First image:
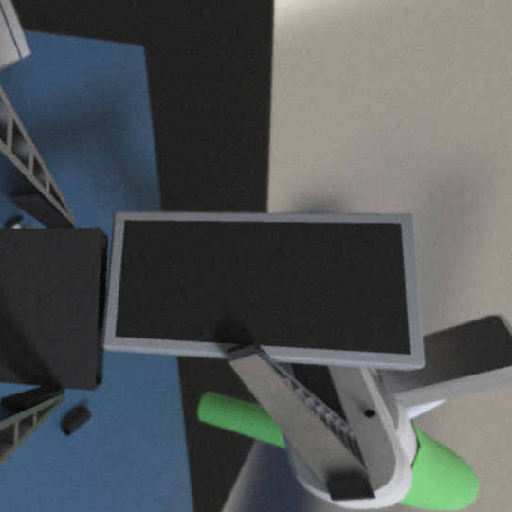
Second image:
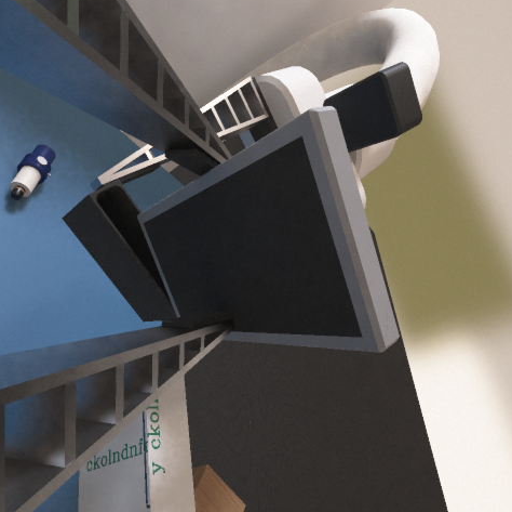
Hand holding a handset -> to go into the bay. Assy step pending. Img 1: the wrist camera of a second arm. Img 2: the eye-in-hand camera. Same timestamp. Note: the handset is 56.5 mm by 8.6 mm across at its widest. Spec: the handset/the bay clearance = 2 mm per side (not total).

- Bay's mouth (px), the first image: (101, 310)
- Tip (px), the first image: (108, 280)
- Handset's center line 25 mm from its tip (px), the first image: (171, 282)
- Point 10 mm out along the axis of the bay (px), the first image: (126, 311)
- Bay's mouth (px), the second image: (150, 251)
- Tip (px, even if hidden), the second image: (169, 275)
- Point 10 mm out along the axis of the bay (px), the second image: (160, 248)
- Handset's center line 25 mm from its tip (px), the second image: (194, 270)
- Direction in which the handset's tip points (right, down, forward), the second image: [-0.64, 0.05, 0.77]
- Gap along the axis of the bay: 2.2 mm
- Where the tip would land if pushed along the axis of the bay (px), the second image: (167, 276)
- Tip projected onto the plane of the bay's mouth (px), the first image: (103, 280)
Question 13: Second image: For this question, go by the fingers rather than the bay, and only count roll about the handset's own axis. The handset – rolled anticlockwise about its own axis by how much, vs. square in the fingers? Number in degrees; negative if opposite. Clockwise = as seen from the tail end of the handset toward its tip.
+21.2
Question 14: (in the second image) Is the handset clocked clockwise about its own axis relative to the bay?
Yes
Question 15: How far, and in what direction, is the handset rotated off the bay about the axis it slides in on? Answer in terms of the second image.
15.1 degrees clockwise
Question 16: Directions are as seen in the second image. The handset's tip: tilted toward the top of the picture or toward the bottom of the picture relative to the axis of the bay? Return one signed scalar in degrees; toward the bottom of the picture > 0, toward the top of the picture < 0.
-0.5
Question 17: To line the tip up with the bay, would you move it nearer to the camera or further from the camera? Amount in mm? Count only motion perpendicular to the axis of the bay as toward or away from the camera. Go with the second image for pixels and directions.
3.2 mm nearer
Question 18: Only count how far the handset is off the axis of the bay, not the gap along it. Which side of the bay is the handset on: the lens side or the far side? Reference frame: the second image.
the far side
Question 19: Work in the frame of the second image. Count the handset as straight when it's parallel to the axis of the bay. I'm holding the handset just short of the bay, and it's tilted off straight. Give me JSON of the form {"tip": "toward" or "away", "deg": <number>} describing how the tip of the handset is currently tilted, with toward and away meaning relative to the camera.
{"tip": "away", "deg": 3.3}
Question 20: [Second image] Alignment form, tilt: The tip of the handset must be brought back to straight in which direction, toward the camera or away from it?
The tip must be brought back 3.3° toward the camera.
